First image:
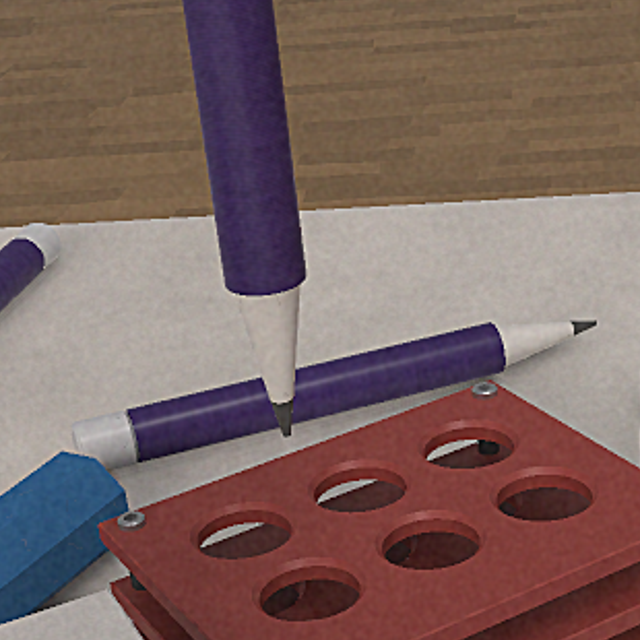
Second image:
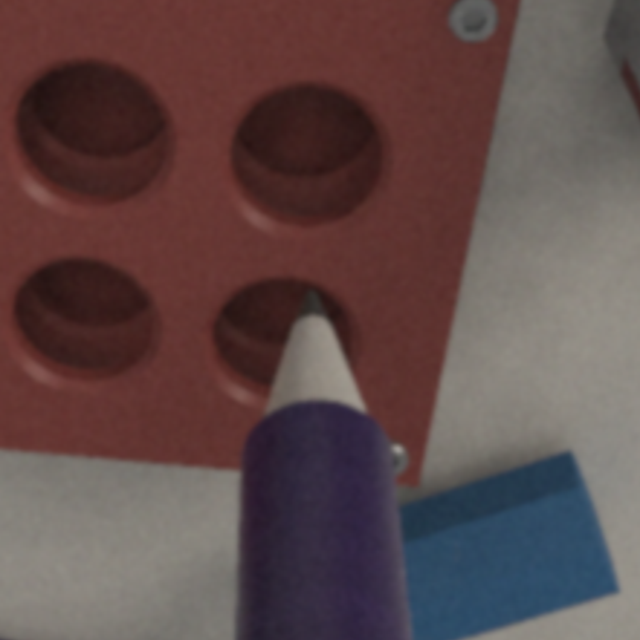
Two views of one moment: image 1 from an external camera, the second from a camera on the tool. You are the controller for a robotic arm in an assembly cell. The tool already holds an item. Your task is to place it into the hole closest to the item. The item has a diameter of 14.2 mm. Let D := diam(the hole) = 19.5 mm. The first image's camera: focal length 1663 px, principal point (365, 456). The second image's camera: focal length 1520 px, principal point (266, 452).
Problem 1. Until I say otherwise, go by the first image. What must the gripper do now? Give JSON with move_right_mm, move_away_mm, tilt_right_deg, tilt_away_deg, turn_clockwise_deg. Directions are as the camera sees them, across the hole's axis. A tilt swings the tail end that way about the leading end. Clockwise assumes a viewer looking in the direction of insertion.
{"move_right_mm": 0.2, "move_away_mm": -0.4, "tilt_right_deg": 0, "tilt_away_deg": 0, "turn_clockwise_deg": 0}
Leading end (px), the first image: (286, 435)
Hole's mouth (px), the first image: (309, 588)
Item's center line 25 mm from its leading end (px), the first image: (269, 308)
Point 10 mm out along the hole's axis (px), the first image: (303, 543)
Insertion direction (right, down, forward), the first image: [0.10, 0.87, 0.48]
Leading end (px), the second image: (310, 297)
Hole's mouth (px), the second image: (306, 163)
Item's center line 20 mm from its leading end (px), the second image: (314, 399)
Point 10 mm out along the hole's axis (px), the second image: (307, 198)
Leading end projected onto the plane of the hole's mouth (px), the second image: (306, 166)
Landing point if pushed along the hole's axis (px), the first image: (307, 587)
